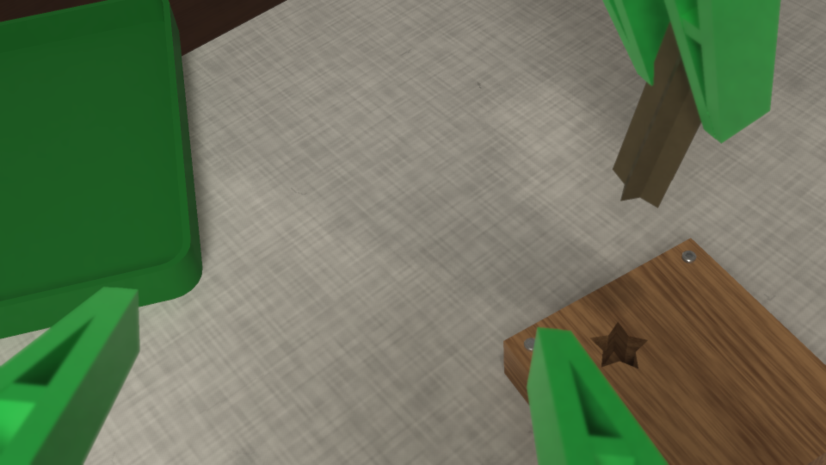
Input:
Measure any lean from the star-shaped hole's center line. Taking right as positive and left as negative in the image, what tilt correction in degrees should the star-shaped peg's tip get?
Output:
8.9°
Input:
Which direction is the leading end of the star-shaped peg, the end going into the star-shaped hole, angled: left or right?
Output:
left
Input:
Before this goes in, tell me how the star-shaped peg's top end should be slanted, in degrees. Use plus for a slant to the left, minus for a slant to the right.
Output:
+8.9°
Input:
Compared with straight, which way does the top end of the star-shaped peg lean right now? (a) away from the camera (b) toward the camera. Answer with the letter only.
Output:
b
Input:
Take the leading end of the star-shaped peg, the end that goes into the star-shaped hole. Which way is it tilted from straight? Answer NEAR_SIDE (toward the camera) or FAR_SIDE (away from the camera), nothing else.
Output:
FAR_SIDE
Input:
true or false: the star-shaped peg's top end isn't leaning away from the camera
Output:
true
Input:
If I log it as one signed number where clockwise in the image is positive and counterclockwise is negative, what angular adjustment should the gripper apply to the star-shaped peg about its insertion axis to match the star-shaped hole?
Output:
-5.9°
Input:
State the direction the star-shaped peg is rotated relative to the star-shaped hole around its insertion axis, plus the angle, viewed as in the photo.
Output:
clockwise, 5.9°
